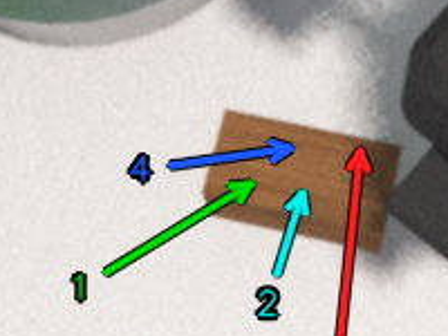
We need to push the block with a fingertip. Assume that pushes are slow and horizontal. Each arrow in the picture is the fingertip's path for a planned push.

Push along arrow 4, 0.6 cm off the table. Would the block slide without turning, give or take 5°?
No.
